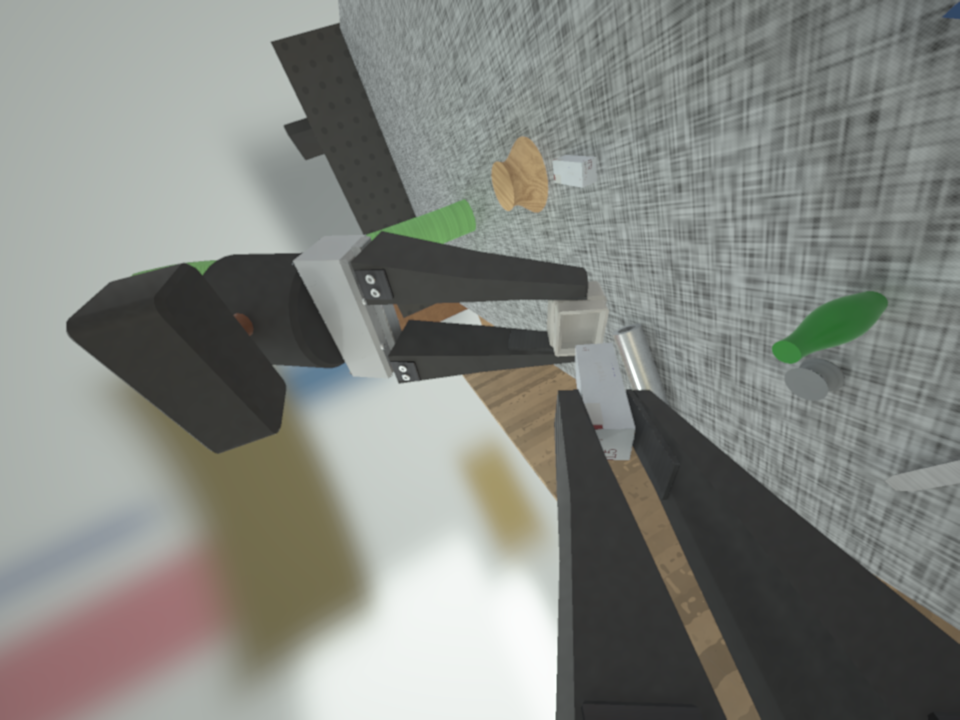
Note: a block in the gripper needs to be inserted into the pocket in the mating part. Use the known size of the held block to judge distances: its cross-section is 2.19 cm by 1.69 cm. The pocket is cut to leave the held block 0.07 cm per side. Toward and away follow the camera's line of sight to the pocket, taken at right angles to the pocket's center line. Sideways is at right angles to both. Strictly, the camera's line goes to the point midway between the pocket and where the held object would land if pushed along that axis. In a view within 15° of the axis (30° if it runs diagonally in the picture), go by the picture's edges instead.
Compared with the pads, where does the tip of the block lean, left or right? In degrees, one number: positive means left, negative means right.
-5
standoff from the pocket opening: 16.2 mm
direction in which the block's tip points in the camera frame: [0.11, -0.69, 0.72]
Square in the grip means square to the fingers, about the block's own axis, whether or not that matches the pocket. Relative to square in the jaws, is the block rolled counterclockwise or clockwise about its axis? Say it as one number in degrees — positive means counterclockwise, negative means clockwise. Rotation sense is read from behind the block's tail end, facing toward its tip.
10
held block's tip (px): (593, 360)
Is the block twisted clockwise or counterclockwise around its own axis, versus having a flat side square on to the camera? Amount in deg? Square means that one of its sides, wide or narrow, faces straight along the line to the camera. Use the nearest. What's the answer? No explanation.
clockwise, 9 degrees
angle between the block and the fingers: 15 degrees
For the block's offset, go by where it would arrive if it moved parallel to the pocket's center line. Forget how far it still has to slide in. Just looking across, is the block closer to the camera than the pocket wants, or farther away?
farther away
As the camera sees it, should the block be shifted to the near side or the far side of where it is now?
the near side
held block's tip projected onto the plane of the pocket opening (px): (586, 339)
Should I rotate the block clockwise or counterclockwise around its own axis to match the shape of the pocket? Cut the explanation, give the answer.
clockwise
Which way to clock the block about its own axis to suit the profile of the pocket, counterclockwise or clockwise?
clockwise
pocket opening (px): (580, 333)
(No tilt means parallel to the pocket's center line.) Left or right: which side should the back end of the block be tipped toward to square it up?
Right
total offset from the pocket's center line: 5.5 mm
